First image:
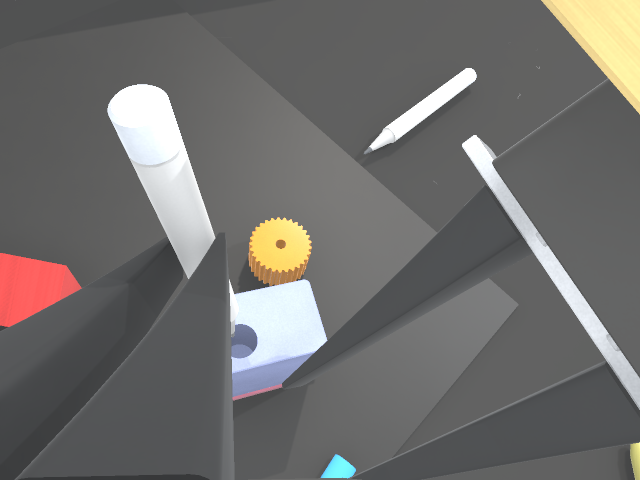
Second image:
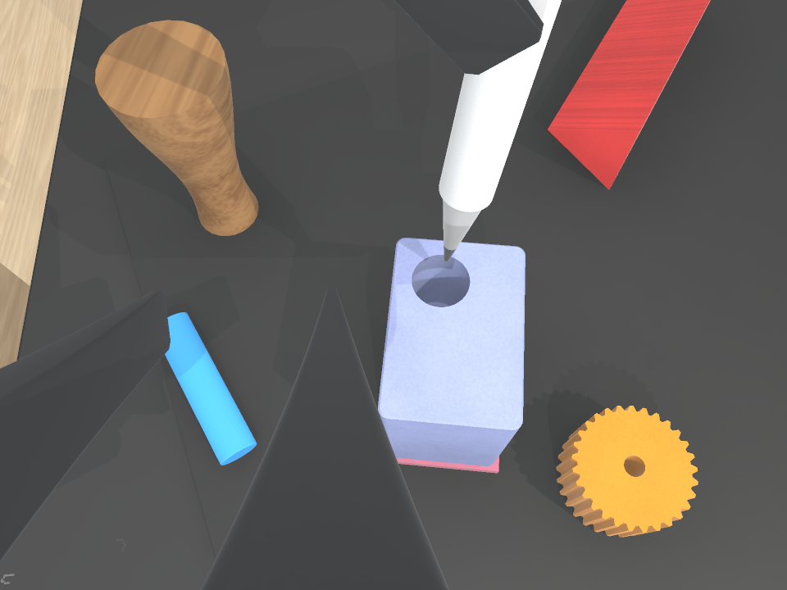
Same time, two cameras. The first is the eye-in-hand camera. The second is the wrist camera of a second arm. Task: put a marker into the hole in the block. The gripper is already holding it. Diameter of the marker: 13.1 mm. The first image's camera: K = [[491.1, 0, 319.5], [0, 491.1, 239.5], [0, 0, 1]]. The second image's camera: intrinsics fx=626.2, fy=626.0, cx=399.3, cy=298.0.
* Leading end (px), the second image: (446, 259)
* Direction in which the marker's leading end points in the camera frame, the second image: [-0.10, 0.52, 0.85]
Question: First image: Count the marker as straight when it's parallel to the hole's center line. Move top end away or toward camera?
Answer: toward
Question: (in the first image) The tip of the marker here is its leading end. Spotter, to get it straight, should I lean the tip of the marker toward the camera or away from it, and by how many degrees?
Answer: Away from the camera, 4°
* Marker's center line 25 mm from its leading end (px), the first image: (223, 314)
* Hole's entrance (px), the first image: (240, 340)
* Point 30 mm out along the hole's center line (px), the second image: (447, 225)
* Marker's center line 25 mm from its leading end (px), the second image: (463, 200)
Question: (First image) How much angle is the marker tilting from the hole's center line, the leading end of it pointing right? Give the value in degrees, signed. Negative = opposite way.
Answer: +9
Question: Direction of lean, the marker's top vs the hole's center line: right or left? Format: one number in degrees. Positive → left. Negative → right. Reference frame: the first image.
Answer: +9
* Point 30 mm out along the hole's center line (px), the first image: (241, 319)
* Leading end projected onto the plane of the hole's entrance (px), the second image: (445, 270)
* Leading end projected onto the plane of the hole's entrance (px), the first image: (232, 340)
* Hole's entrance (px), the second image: (440, 280)
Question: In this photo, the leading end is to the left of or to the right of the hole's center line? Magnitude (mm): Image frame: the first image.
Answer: Left, 3 mm
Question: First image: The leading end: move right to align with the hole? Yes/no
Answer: Yes
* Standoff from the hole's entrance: 7 mm
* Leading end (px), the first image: (232, 336)
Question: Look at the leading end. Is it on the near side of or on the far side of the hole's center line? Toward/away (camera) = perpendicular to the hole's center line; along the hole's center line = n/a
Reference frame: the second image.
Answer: Far side
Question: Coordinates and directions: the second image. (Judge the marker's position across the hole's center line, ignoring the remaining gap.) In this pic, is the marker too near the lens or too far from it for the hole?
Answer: Too far
